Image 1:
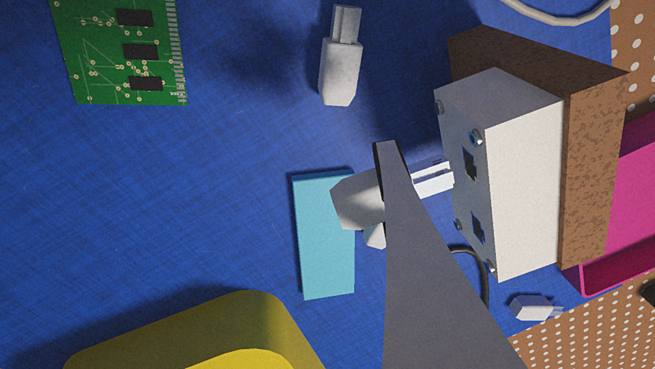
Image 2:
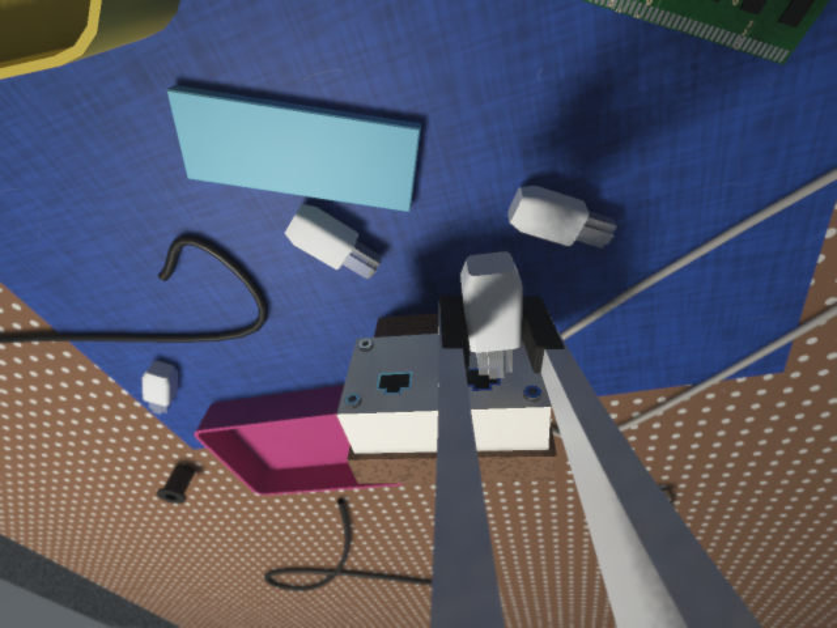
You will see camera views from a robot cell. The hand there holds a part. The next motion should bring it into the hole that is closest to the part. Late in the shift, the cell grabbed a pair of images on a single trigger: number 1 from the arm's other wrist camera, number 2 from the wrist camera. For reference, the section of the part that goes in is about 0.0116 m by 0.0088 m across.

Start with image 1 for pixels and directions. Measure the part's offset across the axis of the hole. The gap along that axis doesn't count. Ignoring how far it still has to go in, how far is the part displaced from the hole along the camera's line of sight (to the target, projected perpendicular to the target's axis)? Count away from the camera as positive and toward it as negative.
-6.9 mm
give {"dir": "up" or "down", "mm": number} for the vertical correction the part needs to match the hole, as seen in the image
{"dir": "down", "mm": 1.1}
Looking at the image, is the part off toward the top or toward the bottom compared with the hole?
It's off toward the top of the image.
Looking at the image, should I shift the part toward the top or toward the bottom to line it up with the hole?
Shift it toward the bottom of the image.
